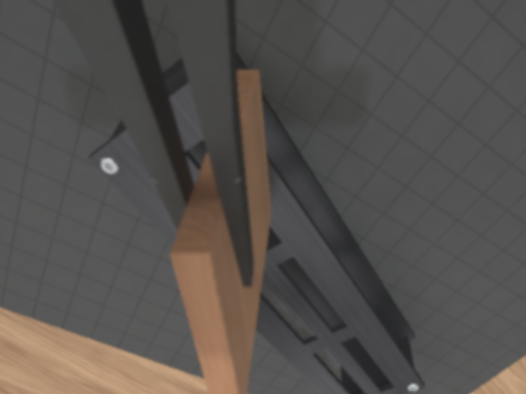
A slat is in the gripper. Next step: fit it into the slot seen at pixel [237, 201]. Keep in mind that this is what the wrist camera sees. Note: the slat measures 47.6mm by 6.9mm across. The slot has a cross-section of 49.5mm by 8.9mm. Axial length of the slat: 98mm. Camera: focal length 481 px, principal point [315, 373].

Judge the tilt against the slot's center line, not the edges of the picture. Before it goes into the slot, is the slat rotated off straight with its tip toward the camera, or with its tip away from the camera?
It's rotated with its tip away from the camera.

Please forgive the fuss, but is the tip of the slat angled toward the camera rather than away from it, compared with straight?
No

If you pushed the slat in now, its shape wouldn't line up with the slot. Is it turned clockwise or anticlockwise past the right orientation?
It's turned clockwise past it.

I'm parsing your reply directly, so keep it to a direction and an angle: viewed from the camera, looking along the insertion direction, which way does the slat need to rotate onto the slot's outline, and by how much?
counterclockwise 30°

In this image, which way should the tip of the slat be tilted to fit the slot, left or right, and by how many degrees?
Left, 2 degrees

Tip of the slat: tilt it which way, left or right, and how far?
2° to the left

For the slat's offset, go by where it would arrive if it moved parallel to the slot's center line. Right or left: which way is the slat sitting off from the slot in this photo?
right

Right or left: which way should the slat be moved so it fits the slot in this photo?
left

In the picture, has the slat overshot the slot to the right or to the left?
It has overshot to the right.

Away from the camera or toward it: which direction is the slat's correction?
Away from the camera.

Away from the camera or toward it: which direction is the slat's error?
Toward the camera.
